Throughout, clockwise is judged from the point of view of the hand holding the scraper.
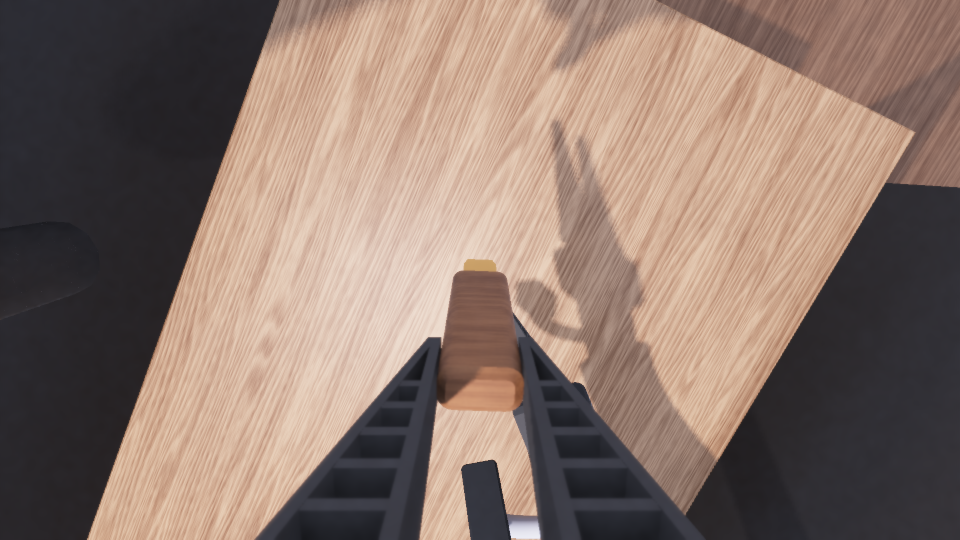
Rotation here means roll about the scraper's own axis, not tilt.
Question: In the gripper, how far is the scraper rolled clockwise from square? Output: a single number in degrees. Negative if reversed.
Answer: 2
